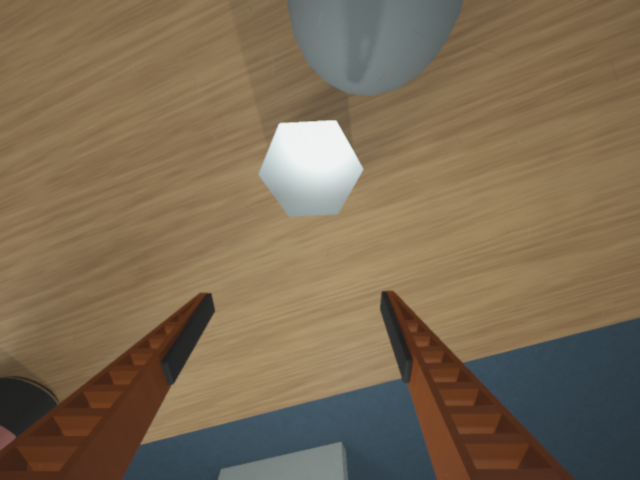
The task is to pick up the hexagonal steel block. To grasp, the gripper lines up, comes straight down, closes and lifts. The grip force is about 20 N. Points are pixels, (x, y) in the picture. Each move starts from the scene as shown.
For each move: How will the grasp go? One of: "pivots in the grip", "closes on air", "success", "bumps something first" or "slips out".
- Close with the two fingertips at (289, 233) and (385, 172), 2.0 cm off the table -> slips out
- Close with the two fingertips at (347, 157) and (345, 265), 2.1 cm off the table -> bumps something first
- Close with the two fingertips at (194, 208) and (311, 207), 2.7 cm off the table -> bumps something first
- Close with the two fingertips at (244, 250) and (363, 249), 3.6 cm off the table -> closes on air
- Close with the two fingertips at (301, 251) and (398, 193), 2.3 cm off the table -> closes on air
